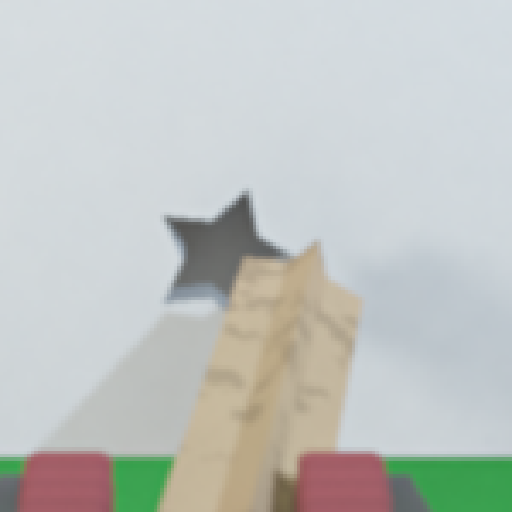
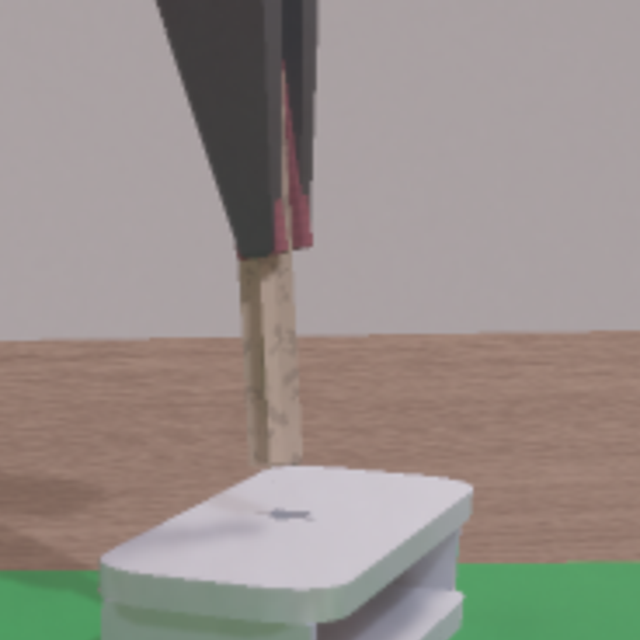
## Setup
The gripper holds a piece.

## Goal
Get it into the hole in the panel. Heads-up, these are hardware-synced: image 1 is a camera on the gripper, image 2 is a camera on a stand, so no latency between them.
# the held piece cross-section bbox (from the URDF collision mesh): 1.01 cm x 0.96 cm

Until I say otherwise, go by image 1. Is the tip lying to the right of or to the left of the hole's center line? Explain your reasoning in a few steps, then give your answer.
Tip at [298, 293], hole at [224, 259]
Gap along the axis ≈ 9.9 mm
Pushed straight in, it lands at [293, 266]
Its miss has a component of 68.7 px to the right
Scale that way ≈ 11.7 px/mm
Offset = 68.7 / 11.7 = 5.9 mm
=> right

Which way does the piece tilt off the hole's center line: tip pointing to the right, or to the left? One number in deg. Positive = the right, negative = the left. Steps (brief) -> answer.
Tip at [298, 293]
30 mm back along its center line: [254, 462]
If it were straight, that would be at [318, 398]
The difference has a component of 63.3 px to the left
At about 14.98 px/mm, that's 63.3 / 14.98 = 4.2 mm
Its back end leans asin(4.2 / 30) = 8° that way, so its tip points to the right
=> 8

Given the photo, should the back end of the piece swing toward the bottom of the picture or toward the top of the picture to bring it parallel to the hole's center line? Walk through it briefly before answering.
Tip at [298, 293]
30 mm back along its center line: [254, 462]
If it were straight, that would be at [318, 398]
The difference has a component of 67.4 px toward the bottom of the picture
At about 14.31 px/mm, that's 67.4 / 14.31 = 4.7 mm
Its back end leans asin(4.7 / 30) = 9° that way, so its tip points toward the top of the picture
=> up

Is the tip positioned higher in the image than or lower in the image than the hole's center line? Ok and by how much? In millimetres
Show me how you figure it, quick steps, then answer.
Tip at [298, 293], hole at [224, 259]
Gap along the axis ≈ 9.9 mm
Pushed straight in, it lands at [293, 266]
Its miss has a component of 7.1 px toward the bottom of the picture
Scale that way ≈ 11.46 px/mm
Offset = 7.1 / 11.46 = 0.6 mm
=> lower, 0.6 mm

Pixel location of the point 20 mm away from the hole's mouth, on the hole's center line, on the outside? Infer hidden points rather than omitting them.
[227, 316]

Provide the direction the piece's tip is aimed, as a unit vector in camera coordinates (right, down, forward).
[0.14, -0.43, 0.89]

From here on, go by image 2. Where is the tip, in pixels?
[278, 466]

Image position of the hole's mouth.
[287, 514]

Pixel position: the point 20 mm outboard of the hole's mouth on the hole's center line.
[293, 407]

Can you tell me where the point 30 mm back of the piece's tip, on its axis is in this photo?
[269, 300]

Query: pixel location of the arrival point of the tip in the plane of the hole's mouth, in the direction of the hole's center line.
[275, 519]
